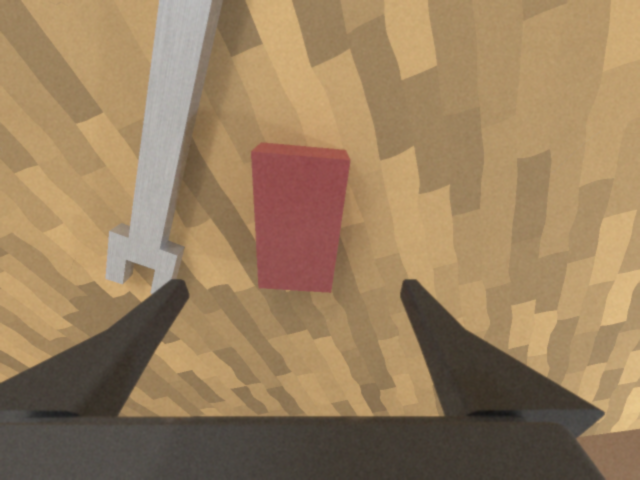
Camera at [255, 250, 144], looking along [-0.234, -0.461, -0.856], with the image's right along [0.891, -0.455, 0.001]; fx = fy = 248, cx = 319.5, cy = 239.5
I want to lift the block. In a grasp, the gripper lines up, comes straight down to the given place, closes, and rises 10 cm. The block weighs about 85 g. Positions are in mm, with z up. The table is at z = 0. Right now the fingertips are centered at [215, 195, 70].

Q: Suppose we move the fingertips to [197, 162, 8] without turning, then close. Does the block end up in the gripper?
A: Yes
